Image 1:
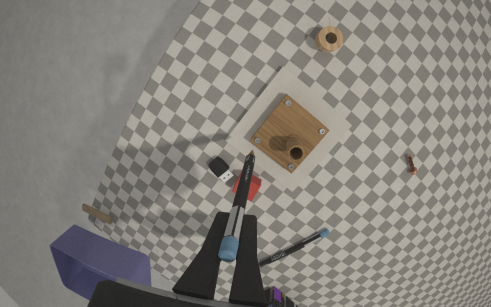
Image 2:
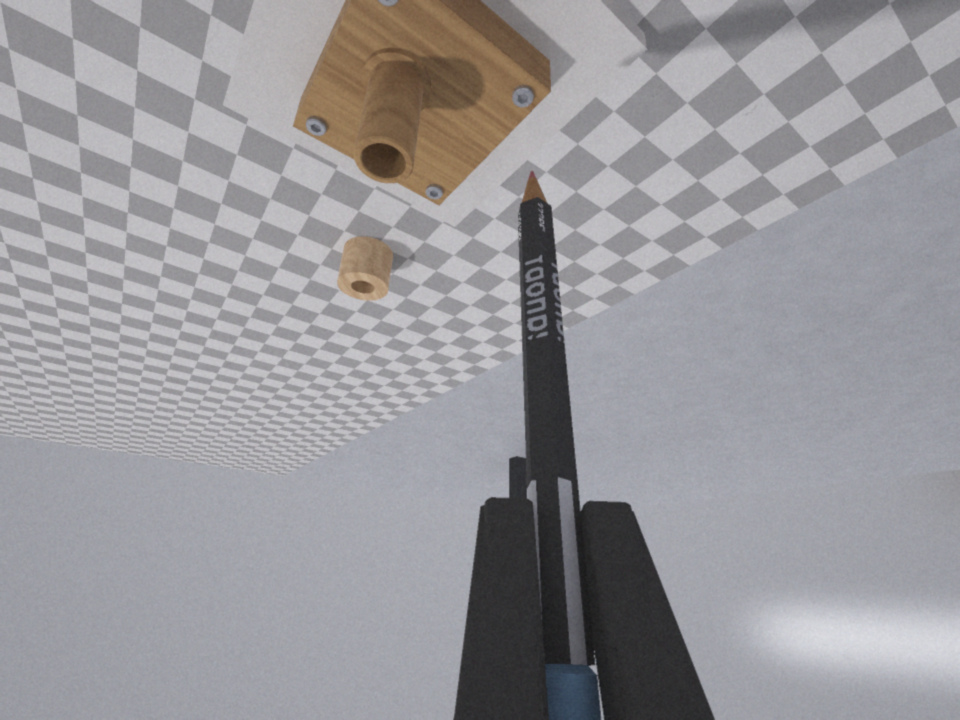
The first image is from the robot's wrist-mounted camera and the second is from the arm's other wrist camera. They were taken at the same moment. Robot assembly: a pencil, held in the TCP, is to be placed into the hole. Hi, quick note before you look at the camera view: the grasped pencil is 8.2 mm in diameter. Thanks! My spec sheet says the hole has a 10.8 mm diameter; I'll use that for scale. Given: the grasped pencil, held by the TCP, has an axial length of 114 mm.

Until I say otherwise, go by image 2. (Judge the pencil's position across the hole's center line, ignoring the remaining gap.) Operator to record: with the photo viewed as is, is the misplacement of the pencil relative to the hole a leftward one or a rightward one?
Rightward
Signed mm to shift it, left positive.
36.4 mm
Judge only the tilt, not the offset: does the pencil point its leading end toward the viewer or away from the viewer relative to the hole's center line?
away
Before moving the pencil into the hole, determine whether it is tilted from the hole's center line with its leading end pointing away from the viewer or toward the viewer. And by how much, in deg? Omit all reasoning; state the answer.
9 deg away
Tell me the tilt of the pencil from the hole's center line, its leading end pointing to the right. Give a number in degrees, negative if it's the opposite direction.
0
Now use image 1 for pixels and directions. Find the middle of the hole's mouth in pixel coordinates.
x=296, y=153
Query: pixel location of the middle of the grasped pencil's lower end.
x=252, y=150
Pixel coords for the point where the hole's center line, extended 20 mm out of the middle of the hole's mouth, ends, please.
x=298, y=161
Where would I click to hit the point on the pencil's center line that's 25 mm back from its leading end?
x=249, y=164
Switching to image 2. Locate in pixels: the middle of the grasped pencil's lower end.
x=531, y=172
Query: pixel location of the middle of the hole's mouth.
x=383, y=162
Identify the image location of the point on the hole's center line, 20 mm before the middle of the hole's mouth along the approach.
x=373, y=226
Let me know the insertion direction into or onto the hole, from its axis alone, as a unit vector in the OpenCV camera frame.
[0.04, -0.90, 0.42]
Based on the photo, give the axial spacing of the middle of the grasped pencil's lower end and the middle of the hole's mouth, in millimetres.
0.2
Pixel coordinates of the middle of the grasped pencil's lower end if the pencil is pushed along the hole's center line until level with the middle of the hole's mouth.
x=531, y=171
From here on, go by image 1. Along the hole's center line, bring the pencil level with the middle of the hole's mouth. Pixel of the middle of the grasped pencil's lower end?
x=252, y=150
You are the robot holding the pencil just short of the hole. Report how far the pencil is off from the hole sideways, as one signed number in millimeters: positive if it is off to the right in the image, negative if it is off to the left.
-36.4 mm
